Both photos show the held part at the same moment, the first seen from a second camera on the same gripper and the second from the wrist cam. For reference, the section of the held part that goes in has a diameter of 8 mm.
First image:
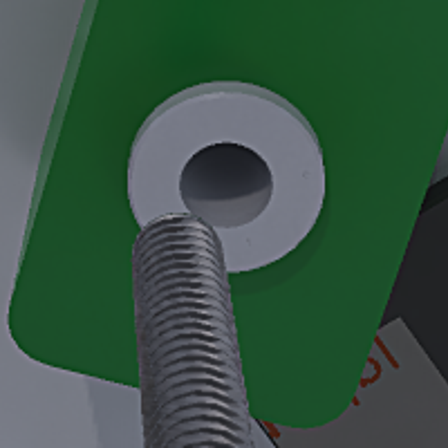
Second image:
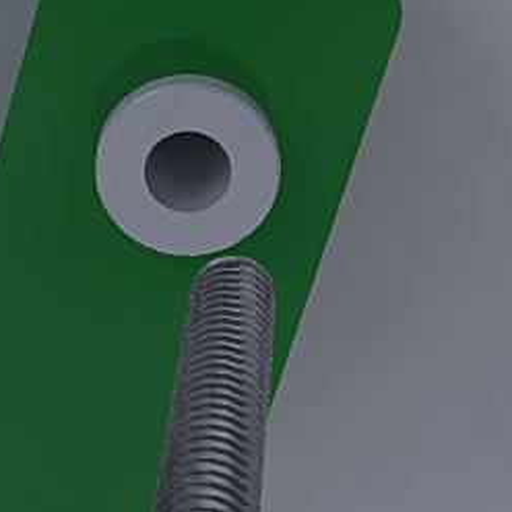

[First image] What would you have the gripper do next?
Tilt the held part's tail end 4.4 deg to the left, pivoting on its tip. Shift the held part 4 mm to the right and 3 mm away from the viewer. Then guide it straight in.
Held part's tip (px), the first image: (176, 251)
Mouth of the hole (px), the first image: (226, 185)
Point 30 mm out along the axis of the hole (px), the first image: (227, 348)
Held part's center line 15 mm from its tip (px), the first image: (187, 343)
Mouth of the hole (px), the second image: (187, 172)
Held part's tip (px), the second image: (233, 291)
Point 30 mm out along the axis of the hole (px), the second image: (186, 306)
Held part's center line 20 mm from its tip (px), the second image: (220, 400)
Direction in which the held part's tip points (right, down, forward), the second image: [0.08, -0.27, 0.96]
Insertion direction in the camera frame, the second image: [0.00, -0.27, 0.96]
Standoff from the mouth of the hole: 20 mm
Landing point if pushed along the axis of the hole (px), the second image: (229, 203)
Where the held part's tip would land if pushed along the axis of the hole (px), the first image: (181, 152)
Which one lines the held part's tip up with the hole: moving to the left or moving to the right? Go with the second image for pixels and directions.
Left
